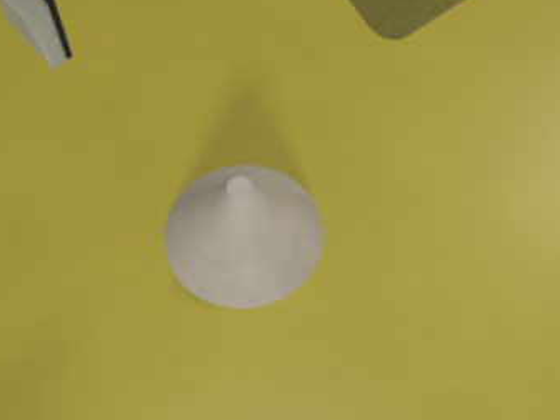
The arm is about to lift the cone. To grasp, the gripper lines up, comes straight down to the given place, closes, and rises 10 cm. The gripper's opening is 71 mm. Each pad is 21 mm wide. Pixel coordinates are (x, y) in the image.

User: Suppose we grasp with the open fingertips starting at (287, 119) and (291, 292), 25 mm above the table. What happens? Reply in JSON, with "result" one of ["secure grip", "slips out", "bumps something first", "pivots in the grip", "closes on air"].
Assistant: {"result": "slips out"}
